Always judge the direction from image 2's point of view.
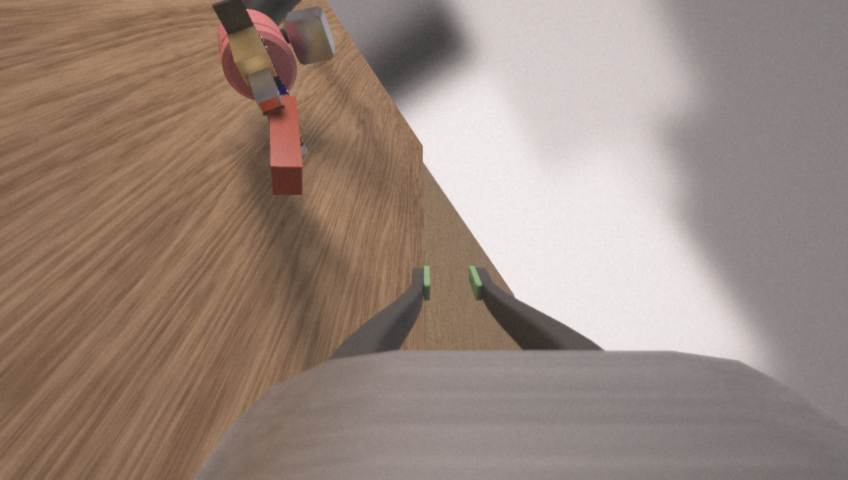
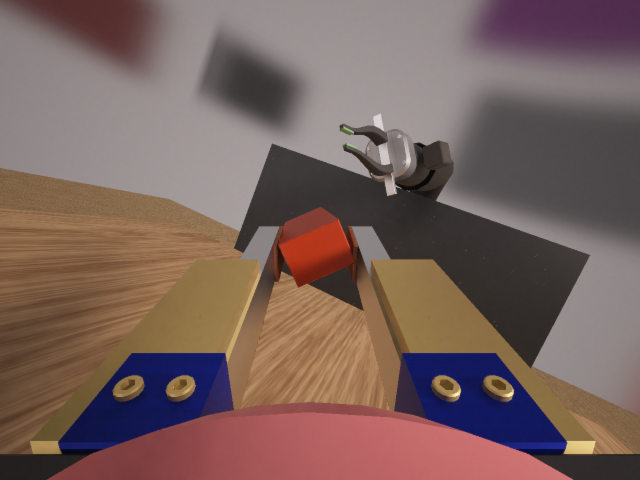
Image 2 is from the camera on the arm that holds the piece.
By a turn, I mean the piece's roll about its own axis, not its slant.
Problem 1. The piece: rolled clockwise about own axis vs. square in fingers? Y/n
No
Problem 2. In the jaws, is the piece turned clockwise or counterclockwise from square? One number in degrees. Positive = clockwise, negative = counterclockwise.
-23.2
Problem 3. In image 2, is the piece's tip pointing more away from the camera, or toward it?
Away
